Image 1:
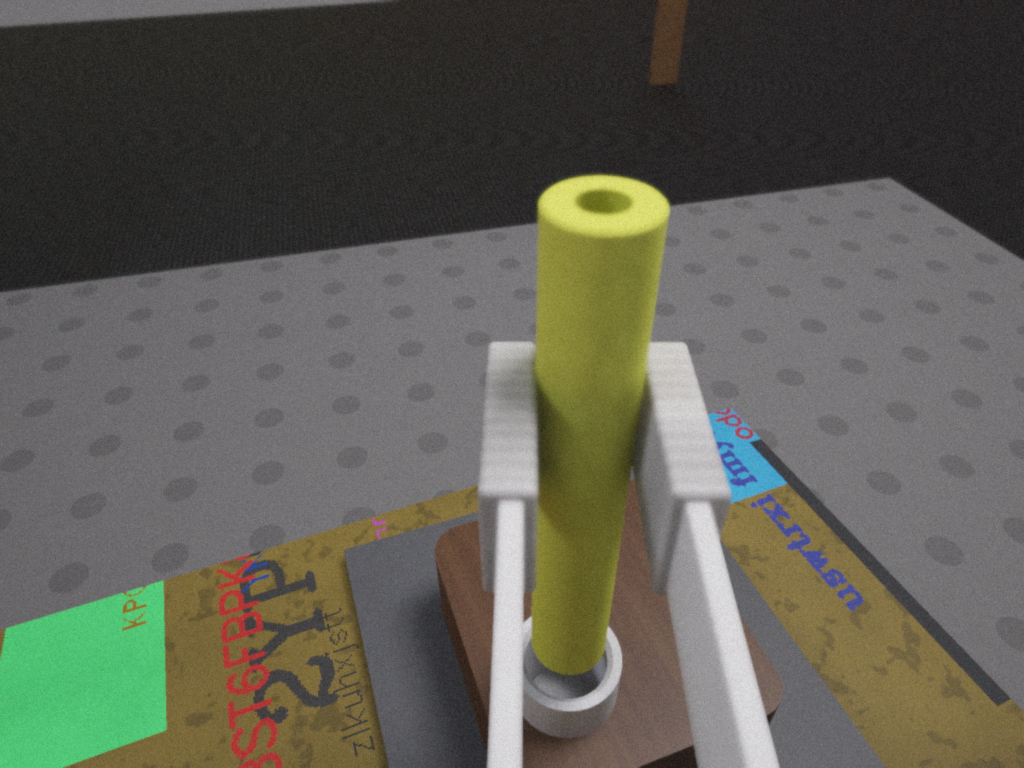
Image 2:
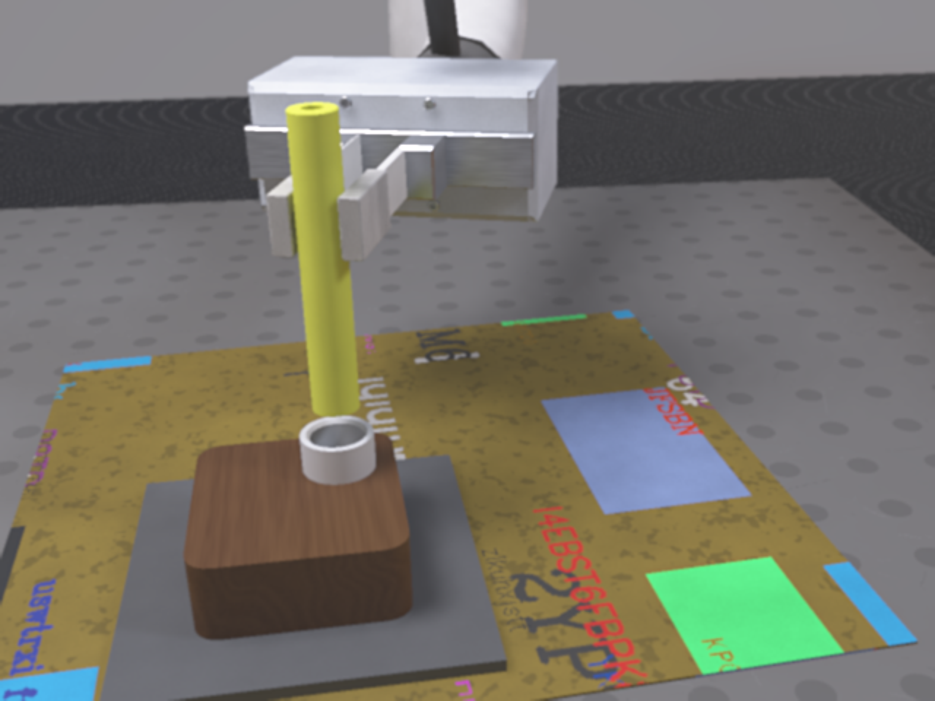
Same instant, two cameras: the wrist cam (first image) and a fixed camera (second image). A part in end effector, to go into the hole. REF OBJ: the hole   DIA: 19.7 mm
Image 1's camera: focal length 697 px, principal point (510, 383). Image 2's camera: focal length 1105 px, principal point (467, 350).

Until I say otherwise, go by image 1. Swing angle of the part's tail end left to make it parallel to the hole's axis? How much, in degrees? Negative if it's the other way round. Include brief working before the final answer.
Tip at (568, 639)
50 mm back along its center line: (580, 492)
If it were straight, that would be at (580, 492)
The difference has a component of 0.0 px right
At about 5.57 px/mm, that's 0.0 / 5.57 = 0.0 mm
Its tail end leans asin(0.0 / 50) = 0° that way
Final answer: 0
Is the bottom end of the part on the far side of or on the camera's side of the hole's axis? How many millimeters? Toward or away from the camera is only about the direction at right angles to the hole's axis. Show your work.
Image 1: tip at (568, 639), hole at (566, 655)
Image 2: tip at (336, 406), hole at (336, 432)
Let g be the gap along the axis, d the offset away from image 1's camera, and s the offset to the right in image 1
s ≈ 0.1 mm
In image 1 it looks 3.5 mm out along the axis: 0.48 g + 0.88 d = 3.5
In image 2 it looks 9.4 mm out along the axis: 0.88 g - 0.42 d + 0.21 s = 9.4
Solving: g = 10.0 mm, d = -1.5 mm
Final answer: Camera's side, 1.5 mm
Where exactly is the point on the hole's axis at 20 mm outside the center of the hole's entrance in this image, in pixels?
(570, 608)
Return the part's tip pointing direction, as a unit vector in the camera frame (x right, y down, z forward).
[0.01, 0.77, 0.64]
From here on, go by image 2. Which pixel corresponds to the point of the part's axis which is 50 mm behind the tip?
(325, 274)
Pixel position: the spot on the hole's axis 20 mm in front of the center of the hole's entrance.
(332, 382)
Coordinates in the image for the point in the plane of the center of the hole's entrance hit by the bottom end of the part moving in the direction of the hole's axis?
(338, 431)
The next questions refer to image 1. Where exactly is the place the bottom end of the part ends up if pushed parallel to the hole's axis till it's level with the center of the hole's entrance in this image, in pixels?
(566, 661)
